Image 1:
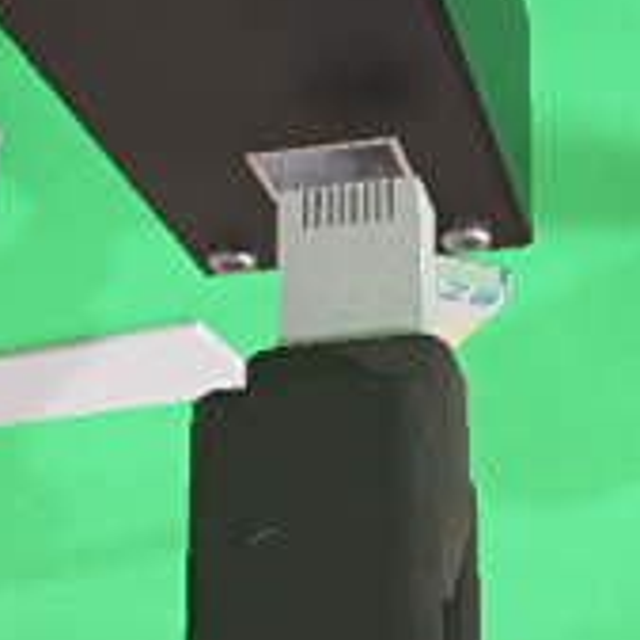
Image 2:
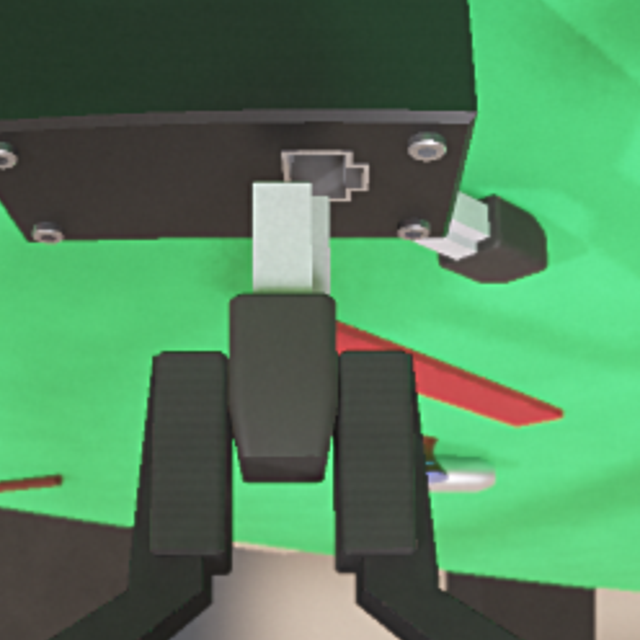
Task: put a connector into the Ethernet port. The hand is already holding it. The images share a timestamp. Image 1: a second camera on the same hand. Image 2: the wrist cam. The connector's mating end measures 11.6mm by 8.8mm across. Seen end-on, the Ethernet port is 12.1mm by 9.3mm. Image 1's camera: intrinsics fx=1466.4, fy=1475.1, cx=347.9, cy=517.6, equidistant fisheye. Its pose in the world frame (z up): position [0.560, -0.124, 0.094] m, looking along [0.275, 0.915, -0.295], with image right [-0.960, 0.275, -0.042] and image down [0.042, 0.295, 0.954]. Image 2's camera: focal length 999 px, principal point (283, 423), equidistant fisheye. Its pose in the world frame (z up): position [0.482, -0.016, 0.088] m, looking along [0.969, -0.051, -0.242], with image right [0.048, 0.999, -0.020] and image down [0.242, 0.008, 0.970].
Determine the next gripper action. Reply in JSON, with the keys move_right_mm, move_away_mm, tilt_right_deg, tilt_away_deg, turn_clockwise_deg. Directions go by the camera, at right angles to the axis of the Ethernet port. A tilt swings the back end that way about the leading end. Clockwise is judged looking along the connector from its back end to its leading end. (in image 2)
{"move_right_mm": 4.3, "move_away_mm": 3.5, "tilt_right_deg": -1, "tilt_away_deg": 2, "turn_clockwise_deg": -3}
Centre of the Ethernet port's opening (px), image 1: (332, 170)
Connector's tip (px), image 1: (357, 200)
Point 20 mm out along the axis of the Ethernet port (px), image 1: (321, 381)
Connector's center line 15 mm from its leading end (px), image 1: (358, 367)
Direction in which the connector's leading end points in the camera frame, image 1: [0.00, -0.96, 0.28]
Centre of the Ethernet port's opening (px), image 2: (317, 177)
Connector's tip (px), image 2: (282, 204)
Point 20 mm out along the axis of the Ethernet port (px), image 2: (316, 325)
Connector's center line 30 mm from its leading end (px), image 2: (283, 444)
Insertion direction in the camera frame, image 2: [0.02, -0.97, 0.24]
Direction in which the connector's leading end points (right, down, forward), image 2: [0.00, -0.96, 0.28]
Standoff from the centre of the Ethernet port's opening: 5.7 mm
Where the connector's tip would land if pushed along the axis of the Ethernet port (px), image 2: (283, 163)
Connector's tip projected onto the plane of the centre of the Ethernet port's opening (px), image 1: (359, 141)
